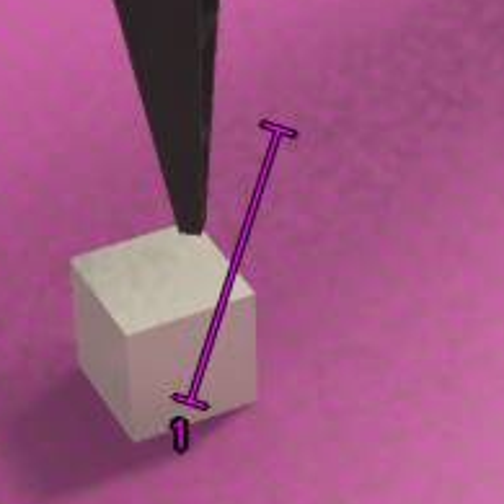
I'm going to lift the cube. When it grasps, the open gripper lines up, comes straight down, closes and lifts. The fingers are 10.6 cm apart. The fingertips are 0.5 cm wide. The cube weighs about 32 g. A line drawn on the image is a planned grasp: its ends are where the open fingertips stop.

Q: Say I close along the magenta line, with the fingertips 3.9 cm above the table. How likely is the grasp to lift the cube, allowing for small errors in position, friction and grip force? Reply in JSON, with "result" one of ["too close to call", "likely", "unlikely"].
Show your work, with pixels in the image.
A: Open fingertips: (190, 401) and (278, 129)
Way in: clear.
Between the pads: nothing. They close 0.6 cm short of it.
Answer: {"result": "unlikely"}
